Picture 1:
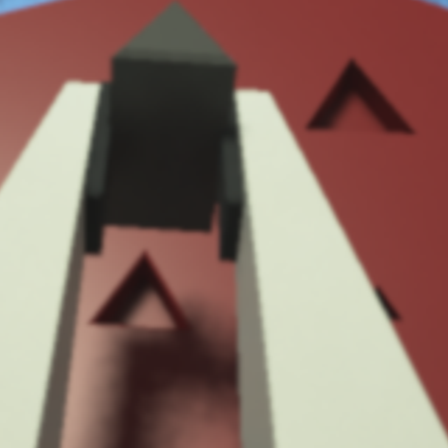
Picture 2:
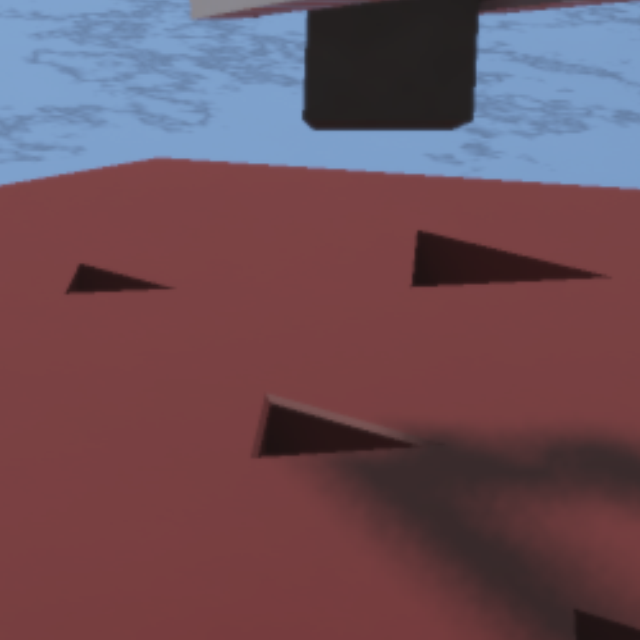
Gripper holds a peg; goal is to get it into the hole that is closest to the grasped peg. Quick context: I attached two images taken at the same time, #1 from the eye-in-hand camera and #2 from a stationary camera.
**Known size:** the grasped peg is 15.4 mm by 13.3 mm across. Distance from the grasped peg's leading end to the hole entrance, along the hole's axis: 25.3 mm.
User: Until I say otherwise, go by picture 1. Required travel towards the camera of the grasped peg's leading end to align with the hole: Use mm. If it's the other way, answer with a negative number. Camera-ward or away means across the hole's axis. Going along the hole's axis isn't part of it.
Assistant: 1.4

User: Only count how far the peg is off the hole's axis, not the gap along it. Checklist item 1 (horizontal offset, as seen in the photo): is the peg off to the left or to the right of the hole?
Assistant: Right

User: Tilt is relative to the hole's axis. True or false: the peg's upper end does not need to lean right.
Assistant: true

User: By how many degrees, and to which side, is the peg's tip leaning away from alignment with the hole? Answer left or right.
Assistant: 2 degrees, left

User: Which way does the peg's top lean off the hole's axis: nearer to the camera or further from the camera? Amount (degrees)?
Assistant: Further, 10°

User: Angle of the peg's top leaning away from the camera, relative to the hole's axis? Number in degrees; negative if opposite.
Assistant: 10

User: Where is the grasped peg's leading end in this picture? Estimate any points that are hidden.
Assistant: (158, 211)

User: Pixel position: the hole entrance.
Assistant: (142, 300)

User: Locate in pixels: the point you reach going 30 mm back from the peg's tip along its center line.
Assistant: (174, 47)

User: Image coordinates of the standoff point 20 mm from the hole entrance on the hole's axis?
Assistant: (145, 238)

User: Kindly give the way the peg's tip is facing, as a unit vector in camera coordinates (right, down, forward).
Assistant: [-0.04, 0.77, 0.63]

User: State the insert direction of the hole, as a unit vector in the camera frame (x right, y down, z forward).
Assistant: [0.00, 0.65, 0.76]

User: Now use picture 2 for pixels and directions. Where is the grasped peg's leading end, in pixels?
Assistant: (361, 127)

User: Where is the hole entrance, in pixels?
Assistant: (320, 431)

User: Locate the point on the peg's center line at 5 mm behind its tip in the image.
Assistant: (364, 65)

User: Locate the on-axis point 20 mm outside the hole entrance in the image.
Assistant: (344, 196)

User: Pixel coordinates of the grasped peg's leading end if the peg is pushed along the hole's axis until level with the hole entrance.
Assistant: (330, 424)

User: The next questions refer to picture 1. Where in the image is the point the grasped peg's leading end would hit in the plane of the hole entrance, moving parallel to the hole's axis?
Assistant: (152, 293)

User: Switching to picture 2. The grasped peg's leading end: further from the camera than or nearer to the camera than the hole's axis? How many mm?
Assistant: Further, 2.1 mm

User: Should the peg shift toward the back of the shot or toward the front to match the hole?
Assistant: Toward the front

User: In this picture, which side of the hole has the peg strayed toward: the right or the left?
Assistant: It has strayed toward the right.

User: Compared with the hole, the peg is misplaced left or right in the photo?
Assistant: Right
